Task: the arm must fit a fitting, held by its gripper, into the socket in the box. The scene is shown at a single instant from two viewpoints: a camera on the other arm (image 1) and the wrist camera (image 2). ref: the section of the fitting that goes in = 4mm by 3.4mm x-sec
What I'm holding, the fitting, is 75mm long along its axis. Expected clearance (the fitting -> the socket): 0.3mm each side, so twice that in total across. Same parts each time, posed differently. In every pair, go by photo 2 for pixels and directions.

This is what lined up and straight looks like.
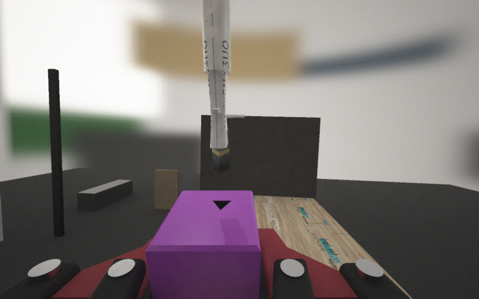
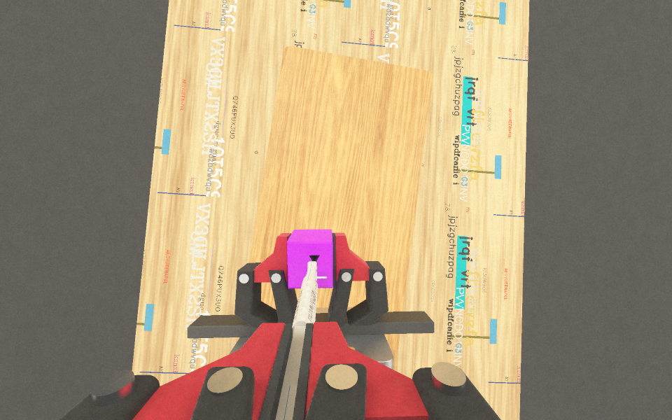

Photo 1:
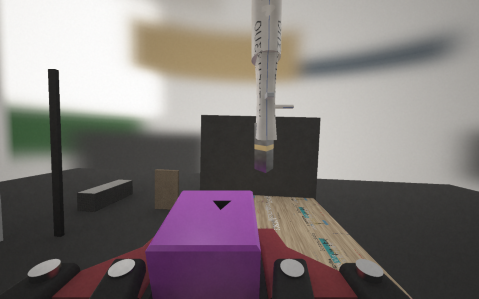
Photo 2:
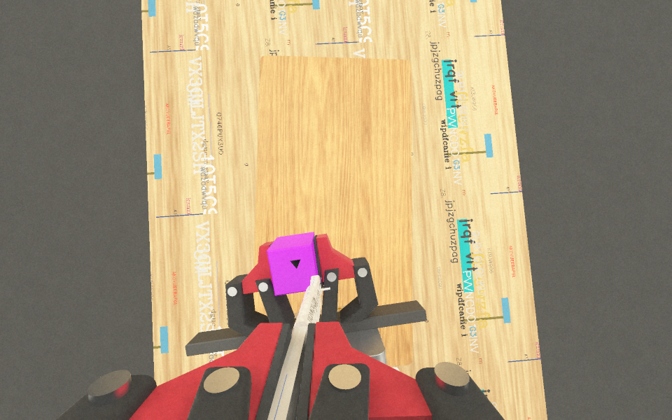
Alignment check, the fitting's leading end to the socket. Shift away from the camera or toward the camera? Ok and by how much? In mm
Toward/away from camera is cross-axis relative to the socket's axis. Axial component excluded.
Toward, 1.4 mm

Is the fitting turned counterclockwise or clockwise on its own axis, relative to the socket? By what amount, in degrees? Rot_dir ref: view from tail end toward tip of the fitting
0°
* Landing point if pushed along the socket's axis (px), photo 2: (318, 270)
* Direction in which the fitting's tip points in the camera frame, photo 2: [0.00, -0.02, 1.00]

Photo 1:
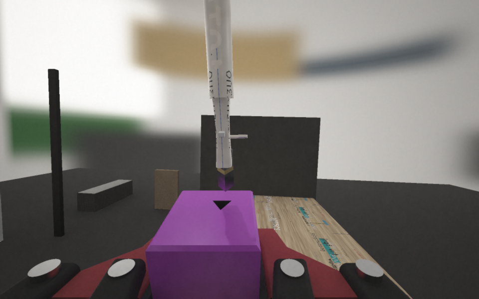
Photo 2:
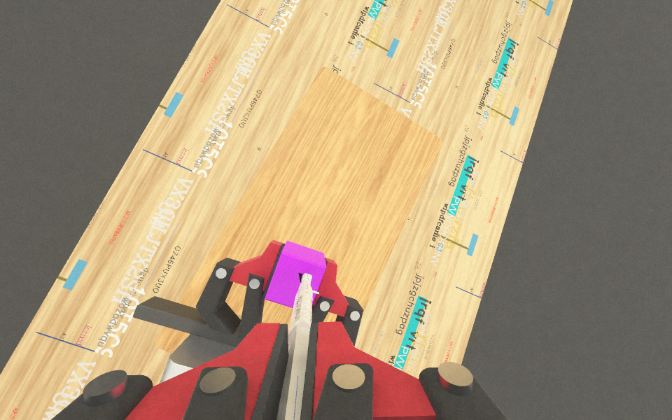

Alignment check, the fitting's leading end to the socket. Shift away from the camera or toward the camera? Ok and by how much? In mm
Away, 0.8 mm

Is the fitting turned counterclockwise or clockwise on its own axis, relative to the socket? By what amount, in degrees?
Counterclockwise, 1°
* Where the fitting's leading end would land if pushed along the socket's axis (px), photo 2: (305, 275)
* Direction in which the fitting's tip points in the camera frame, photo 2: [-0.08, -0.04, 1.00]

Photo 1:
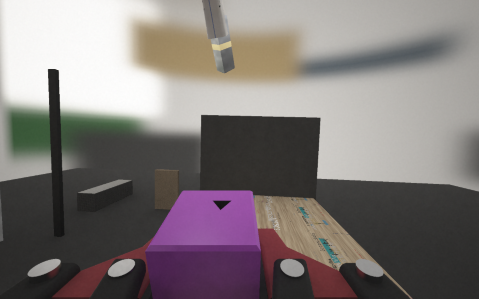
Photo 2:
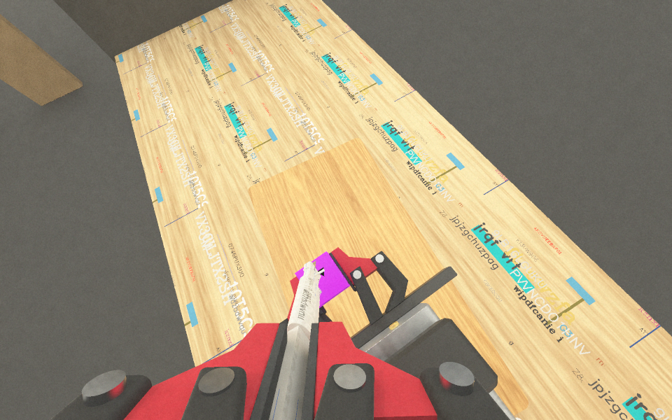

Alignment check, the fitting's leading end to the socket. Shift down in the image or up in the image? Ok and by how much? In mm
Down, 2.6 mm

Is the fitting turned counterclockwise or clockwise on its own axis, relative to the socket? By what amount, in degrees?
Clockwise, 3°
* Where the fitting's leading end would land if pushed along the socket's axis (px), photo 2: (321, 266)
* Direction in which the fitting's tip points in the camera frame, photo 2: [-0.03, -0.15, 0.99]

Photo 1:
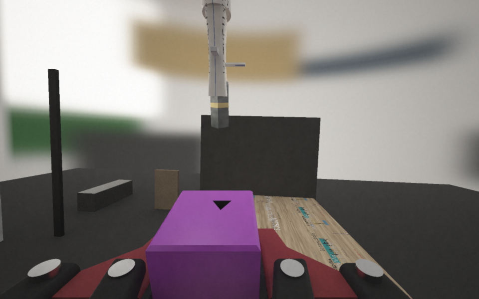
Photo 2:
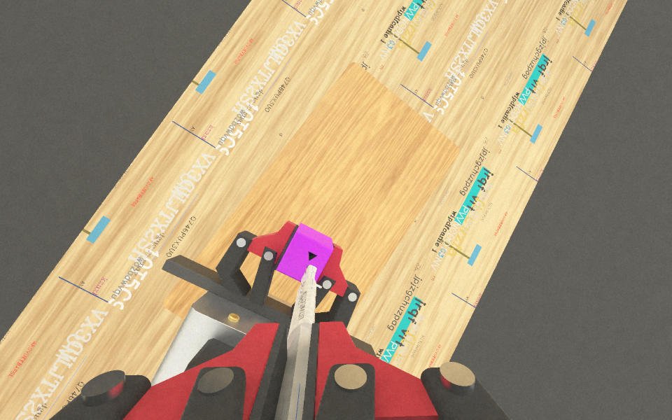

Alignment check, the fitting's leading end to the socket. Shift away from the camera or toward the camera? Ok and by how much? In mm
0.0 mm

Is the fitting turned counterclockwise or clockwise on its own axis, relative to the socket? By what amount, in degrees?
0°
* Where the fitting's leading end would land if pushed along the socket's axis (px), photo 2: (311, 256)
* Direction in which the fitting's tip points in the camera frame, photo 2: [-0.05, -0.12, 0.99]

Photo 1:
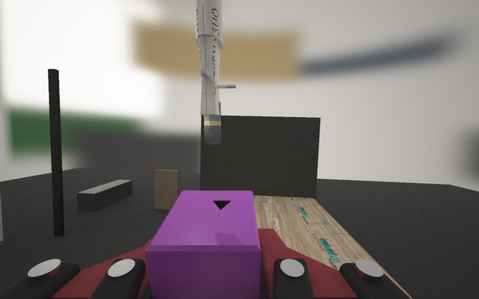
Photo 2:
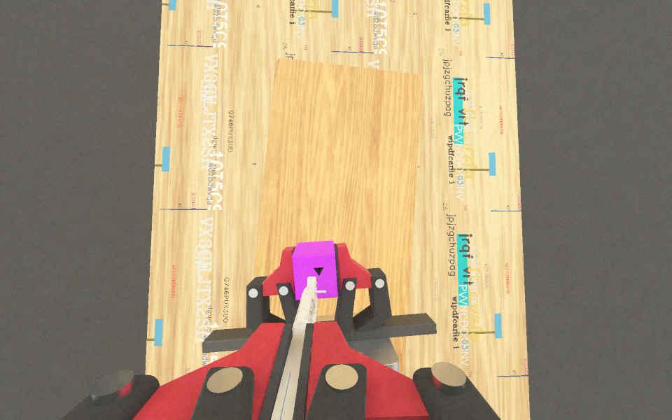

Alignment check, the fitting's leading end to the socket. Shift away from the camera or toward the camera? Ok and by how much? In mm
Away, 0.5 mm

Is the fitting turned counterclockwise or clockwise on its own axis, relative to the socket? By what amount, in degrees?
Clockwise, 3°
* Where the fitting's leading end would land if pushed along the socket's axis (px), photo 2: (314, 269)
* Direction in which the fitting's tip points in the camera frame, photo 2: [-0.03, -0.01, 1.00]
